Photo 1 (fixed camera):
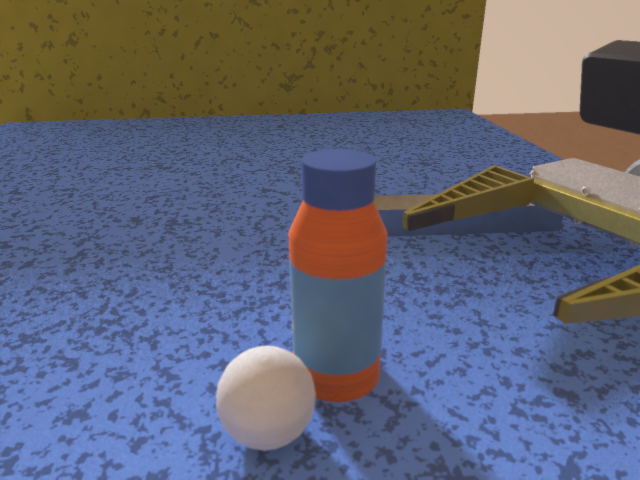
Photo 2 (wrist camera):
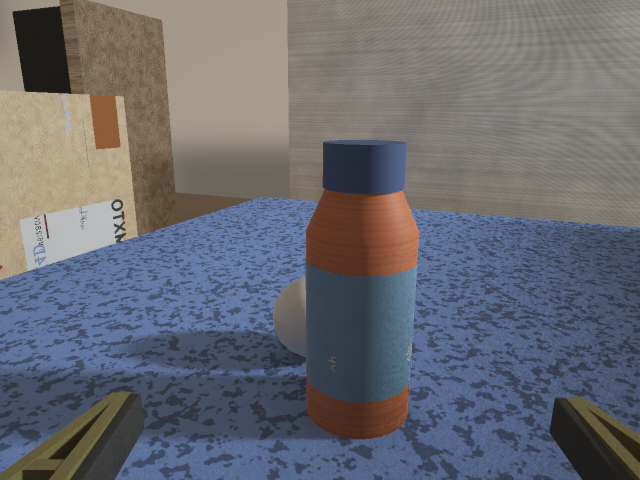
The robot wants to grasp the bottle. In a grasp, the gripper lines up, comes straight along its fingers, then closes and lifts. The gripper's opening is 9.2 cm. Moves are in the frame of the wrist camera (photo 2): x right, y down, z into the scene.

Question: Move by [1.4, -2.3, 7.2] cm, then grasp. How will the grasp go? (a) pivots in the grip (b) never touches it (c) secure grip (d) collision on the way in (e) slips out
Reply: c

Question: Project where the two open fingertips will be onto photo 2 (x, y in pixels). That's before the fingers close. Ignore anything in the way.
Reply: [251, 281] and [492, 283]

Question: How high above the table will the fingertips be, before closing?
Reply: 4.8 cm
